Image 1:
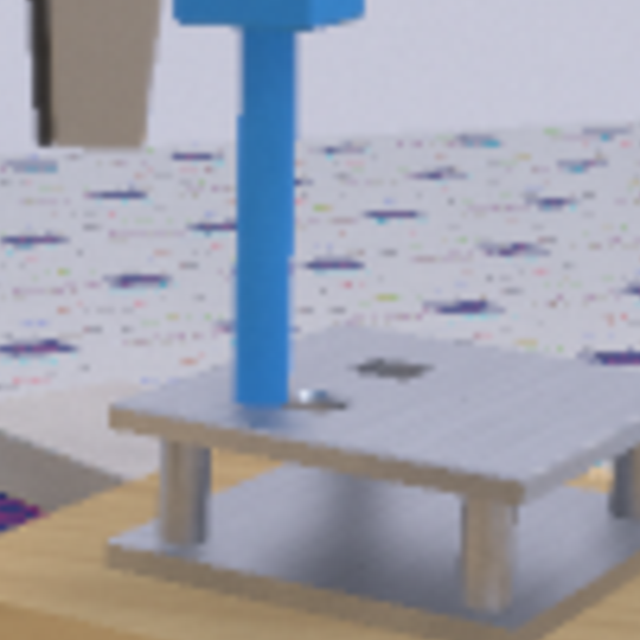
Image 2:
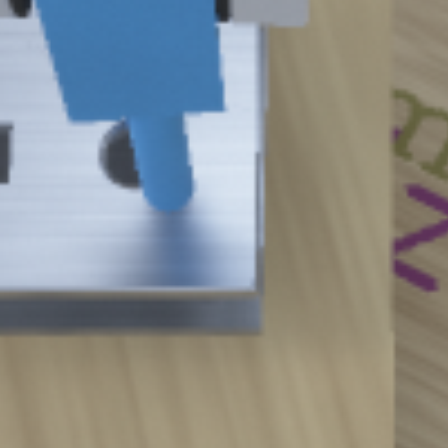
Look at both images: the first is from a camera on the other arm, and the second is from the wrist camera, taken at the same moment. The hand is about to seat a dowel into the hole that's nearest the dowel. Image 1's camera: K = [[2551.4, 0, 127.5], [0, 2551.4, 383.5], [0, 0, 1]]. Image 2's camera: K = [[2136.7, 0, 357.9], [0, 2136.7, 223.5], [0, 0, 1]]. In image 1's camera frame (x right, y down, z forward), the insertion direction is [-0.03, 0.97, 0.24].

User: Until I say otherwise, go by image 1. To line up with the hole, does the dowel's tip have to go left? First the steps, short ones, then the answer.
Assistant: Tip at [260, 399], hole at [312, 400]
Gap along the axis ≈ 0.2 mm
Pushed straight in, it lands at [260, 401]
Its miss has a component of 52.1 px left
Scale that way ≈ 10.36 px/mm
Offset = 52.1 / 10.36 = 5.0 mm
Final answer: No

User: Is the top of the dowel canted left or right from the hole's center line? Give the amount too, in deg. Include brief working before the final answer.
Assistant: Tip at [260, 399]
30 mm back along its center line: [268, 88]
If it were straight, that would be at [272, 89]
The difference has a component of 4.5 px left
At about 10.68 px/mm, that's 4.5 / 10.68 = 0.4 mm
Its top leans asin(0.4 / 30) = 1° that way, so its tip points right
Final answer: Left, 1 degree
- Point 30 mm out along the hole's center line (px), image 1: [326, 91]
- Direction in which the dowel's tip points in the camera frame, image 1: [-0.01, 0.97, 0.24]
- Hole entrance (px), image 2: [137, 153]
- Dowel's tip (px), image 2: [168, 187]
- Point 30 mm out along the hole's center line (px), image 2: [110, 34]
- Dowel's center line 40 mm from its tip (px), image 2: [139, 31]
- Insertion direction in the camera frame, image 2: [-0.01, 0.33, 0.94]
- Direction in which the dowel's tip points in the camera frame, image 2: [-0.02, 0.32, 0.95]
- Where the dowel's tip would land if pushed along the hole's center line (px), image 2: [168, 187]

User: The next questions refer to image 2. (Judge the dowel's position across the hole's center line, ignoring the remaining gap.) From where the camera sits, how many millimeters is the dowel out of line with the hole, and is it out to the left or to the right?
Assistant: 2.4 mm, to the right

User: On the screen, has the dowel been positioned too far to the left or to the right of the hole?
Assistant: It has been positioned too far to the right.
